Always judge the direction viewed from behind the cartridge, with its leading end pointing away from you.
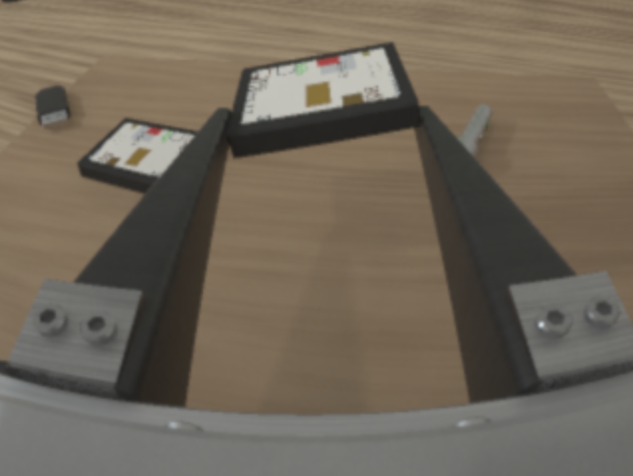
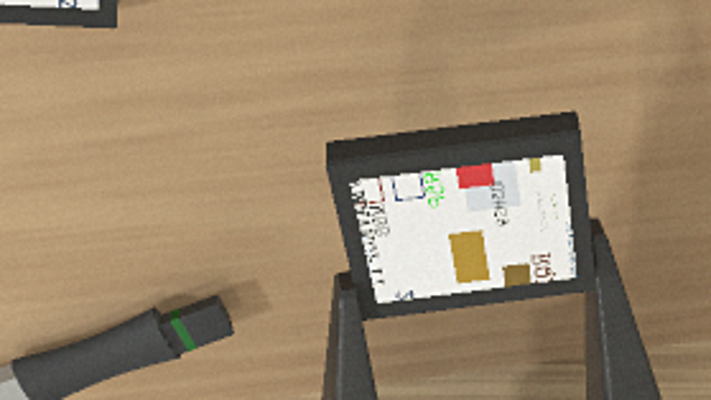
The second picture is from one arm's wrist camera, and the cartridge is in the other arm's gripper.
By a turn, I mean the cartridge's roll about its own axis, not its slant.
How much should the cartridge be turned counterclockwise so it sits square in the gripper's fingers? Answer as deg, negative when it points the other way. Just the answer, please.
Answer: -9.7
